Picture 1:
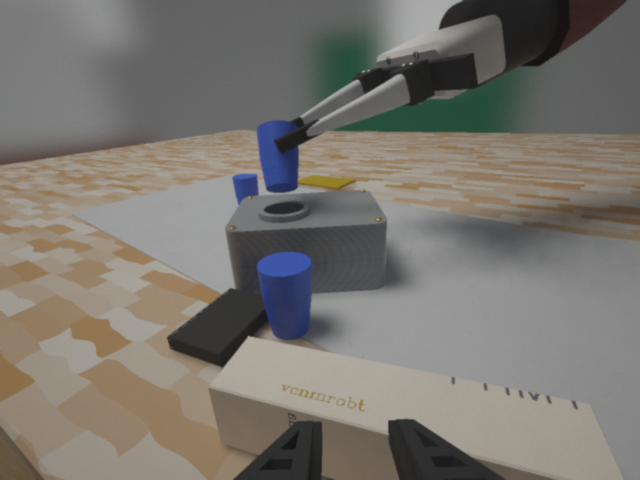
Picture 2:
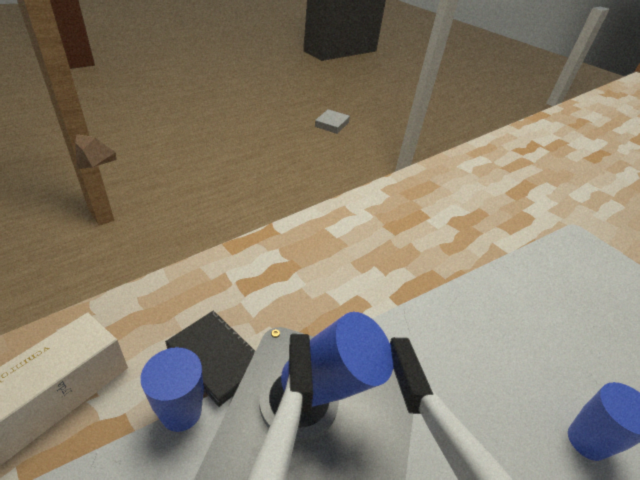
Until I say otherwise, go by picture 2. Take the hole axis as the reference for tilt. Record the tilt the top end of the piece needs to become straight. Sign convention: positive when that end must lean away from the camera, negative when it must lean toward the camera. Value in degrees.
4°
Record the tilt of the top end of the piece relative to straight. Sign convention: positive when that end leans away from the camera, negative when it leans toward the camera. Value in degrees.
-4°
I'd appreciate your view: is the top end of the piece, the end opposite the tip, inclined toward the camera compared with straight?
Yes
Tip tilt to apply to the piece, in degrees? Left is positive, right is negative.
-31°
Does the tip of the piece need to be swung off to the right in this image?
Yes.
